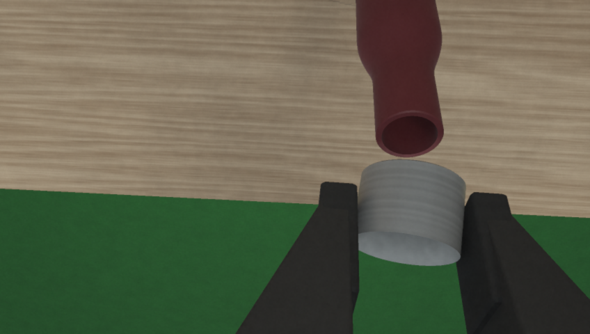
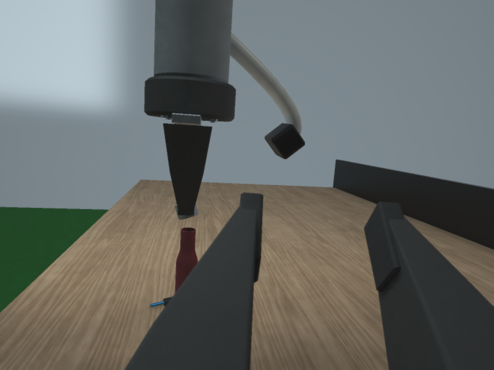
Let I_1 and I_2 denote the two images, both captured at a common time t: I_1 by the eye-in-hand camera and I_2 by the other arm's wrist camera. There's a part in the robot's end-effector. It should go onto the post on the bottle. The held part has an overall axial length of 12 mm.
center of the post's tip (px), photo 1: (409,136)
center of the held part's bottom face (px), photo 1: (412,181)
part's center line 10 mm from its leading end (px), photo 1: (405,236)
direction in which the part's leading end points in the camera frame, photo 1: [0.20, -0.90, 0.38]
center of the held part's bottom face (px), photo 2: (188,216)
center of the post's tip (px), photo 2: (188,229)
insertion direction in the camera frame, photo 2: [-0.07, 0.99, 0.15]
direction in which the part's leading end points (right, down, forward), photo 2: [0.26, 0.97, 0.05]
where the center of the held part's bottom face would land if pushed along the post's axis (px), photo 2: (188,229)
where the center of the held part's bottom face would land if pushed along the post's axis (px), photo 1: (407,135)
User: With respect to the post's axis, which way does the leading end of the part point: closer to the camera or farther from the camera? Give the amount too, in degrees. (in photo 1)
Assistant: 15 deg closer
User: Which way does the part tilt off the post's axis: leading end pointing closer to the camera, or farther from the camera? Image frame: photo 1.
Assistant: closer
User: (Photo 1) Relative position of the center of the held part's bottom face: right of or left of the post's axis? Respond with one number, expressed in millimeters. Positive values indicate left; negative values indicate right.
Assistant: 0
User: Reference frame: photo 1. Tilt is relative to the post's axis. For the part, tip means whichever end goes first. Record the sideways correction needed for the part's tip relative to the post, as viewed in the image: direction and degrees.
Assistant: Left, 12°
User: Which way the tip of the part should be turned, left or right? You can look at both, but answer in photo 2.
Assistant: It should be turned to the left.
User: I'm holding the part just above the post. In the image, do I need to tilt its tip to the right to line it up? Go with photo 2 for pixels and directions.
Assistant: No
